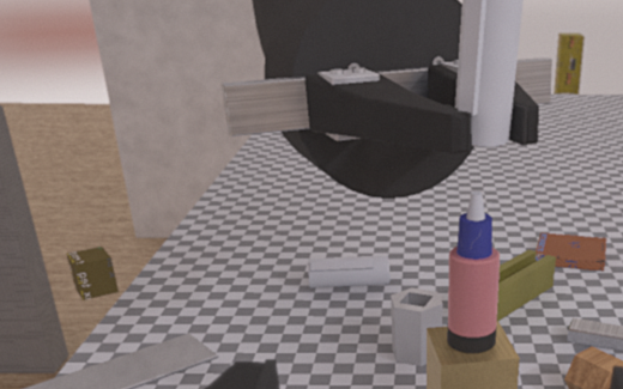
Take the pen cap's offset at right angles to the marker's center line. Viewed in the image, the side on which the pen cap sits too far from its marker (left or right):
Right
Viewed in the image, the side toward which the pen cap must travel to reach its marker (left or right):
Left
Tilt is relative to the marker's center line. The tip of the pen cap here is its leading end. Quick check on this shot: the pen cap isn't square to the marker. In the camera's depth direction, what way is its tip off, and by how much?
Away from the camera, 3°
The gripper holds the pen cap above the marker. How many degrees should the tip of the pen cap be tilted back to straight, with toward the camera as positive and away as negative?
+3°
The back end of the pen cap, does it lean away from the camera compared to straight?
No
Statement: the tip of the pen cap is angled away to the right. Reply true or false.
false
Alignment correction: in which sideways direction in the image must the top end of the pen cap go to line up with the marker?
Left
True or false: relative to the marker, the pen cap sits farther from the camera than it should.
False
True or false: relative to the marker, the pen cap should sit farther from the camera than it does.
True
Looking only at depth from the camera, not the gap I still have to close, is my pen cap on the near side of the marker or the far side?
It's on the near side.
